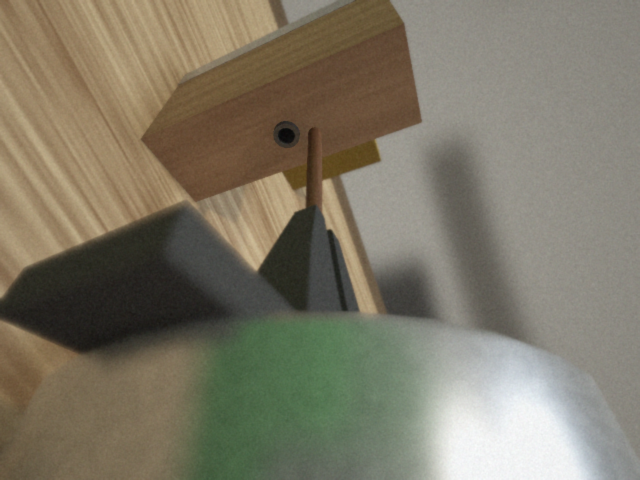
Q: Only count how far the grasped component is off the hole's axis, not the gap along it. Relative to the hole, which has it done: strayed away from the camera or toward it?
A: toward
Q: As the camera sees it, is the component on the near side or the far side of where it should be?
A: the near side
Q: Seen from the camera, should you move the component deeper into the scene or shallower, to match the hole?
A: Deeper
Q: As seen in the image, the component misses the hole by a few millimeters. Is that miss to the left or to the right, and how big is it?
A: To the right, 10.7 mm
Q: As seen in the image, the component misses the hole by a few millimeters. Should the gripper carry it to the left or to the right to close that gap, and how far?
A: To the left, 10.7 mm
